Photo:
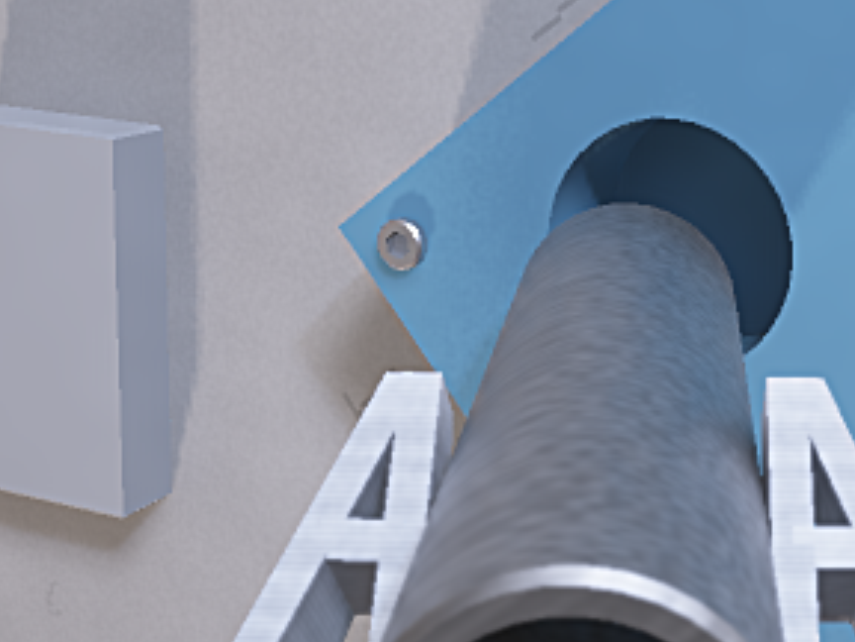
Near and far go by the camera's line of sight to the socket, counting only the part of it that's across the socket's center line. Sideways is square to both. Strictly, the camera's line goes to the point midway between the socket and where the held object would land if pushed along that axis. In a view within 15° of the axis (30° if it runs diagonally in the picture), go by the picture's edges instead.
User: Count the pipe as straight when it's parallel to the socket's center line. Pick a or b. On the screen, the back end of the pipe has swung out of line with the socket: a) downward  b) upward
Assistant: a
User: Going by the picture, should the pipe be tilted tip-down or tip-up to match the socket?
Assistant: tip-down
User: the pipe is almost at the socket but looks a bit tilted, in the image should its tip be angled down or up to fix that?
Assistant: its tip should be angled down.
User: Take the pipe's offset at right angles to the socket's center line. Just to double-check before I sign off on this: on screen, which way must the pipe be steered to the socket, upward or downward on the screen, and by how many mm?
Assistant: Upward, 3.2 mm
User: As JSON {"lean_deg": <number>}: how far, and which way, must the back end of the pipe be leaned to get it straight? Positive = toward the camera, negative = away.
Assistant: {"lean_deg": -19}
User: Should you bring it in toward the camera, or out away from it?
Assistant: In toward the camera
